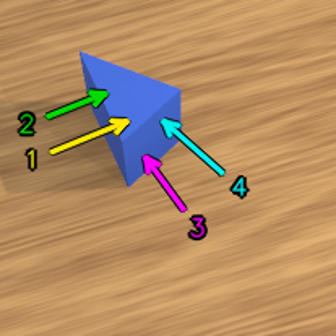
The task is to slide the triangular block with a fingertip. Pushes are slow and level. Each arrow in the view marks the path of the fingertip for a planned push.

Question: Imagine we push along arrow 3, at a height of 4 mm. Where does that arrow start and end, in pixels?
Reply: From (183, 209) to (145, 157)

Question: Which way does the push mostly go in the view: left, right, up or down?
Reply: up

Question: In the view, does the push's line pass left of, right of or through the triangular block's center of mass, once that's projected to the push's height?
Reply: Through it

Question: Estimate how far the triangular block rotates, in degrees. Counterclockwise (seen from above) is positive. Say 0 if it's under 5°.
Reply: 0
